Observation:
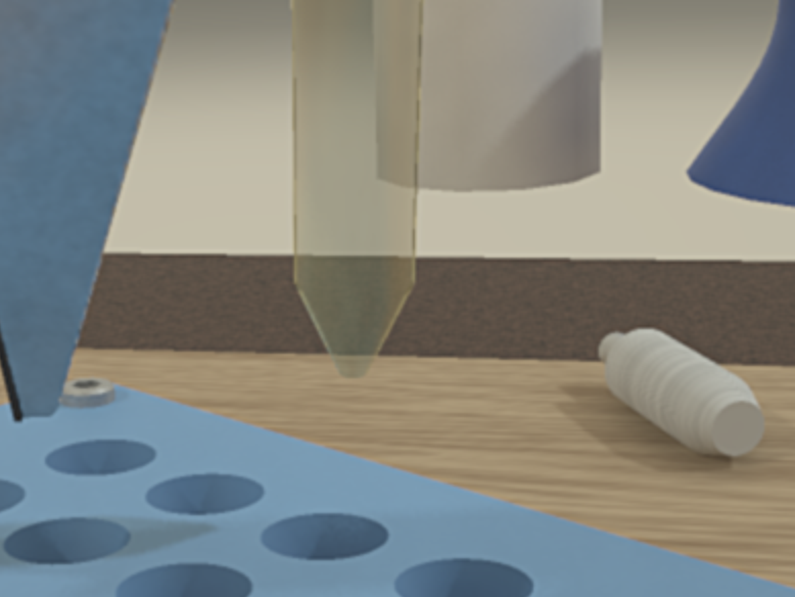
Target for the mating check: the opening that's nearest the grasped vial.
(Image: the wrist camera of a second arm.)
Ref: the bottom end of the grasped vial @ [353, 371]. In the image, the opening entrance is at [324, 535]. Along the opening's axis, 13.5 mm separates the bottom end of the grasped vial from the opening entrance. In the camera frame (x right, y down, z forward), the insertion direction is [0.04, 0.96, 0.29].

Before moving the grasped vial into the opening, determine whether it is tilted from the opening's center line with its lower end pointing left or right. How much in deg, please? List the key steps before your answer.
Lower end at [353, 371]
20 mm back along its center line: [355, 136]
If it were straight, that would be at [347, 117]
The difference has a component of 7.3 px right
At about 13.45 px/mm, that's 7.3 / 13.45 = 0.5 mm
Its rear end leans asin(0.5 / 20) = 1° that way, so its lower end points left
Answer: 1 degree left

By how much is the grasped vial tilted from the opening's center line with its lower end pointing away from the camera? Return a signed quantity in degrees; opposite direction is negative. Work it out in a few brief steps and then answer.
If it were straight, the grasped vial would be seen about 74° from end-on
It's seen about 59° from end-on
Its rear end leans 74 - 59 = 15° closer to the camera, so its lower end points farther from the camera
Answer: 15

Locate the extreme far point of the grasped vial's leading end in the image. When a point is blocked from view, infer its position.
[352, 363]

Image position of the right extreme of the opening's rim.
[388, 534]

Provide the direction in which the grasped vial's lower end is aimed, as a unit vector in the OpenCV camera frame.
[0.02, 0.85, 0.53]

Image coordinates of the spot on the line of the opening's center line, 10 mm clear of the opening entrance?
[321, 417]

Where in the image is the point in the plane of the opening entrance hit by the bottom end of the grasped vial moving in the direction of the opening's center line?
[356, 530]
